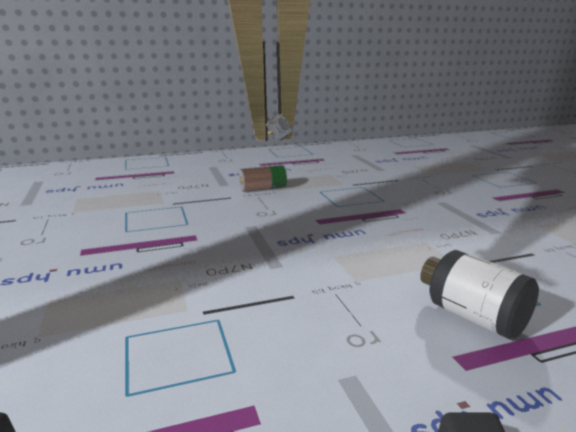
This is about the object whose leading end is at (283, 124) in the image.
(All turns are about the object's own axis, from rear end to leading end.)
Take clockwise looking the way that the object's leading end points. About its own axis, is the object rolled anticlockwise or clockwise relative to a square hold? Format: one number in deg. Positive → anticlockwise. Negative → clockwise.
-32
